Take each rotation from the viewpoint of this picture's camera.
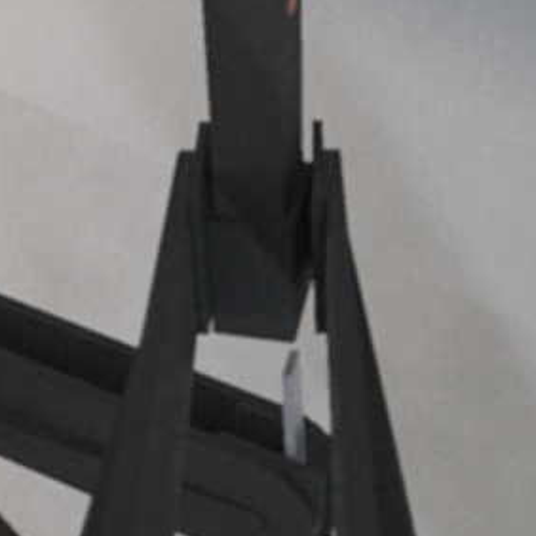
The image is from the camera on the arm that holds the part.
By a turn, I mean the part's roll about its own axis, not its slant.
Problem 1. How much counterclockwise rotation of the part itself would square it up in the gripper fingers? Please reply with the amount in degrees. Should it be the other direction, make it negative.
+11

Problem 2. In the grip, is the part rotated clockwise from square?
yes
